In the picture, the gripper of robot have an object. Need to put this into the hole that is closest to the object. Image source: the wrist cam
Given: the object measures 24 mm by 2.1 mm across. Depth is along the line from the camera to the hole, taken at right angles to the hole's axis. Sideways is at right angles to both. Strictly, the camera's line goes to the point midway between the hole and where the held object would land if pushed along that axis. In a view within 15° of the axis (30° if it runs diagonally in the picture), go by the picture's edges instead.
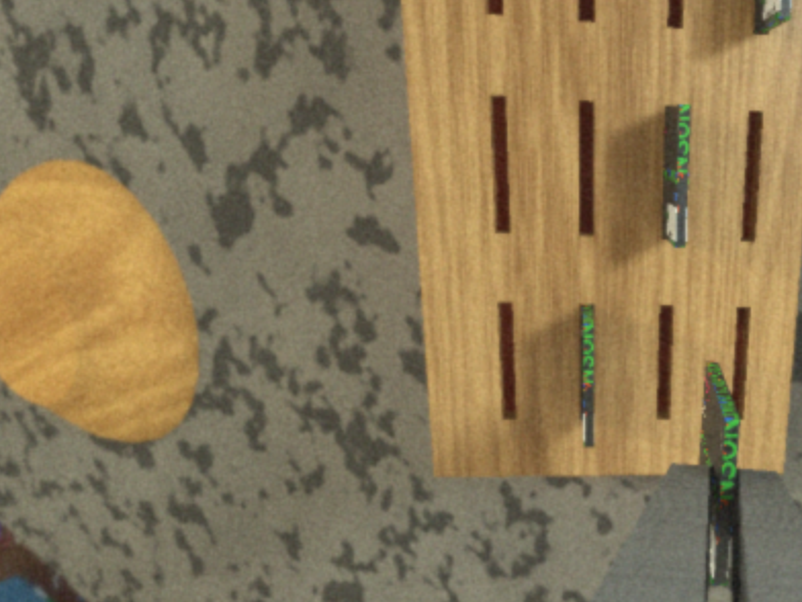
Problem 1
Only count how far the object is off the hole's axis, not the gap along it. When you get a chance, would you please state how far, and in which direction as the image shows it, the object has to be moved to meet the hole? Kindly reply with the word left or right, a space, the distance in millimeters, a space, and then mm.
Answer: left 2.1 mm
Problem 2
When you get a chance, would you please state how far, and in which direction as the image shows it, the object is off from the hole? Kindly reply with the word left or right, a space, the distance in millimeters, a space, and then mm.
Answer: right 2.1 mm
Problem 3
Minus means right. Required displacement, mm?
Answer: 2.1 mm
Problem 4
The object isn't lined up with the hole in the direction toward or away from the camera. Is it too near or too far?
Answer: Too far
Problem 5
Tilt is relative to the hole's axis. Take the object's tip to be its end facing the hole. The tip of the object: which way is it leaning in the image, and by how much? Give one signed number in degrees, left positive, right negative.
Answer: -3.5°
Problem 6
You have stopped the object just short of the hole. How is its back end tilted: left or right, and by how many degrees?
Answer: Left, 3.5°
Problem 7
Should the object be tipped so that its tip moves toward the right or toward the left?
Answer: Its tip should move toward the left.
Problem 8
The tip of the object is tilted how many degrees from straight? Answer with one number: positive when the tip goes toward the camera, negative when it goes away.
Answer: -2.1°
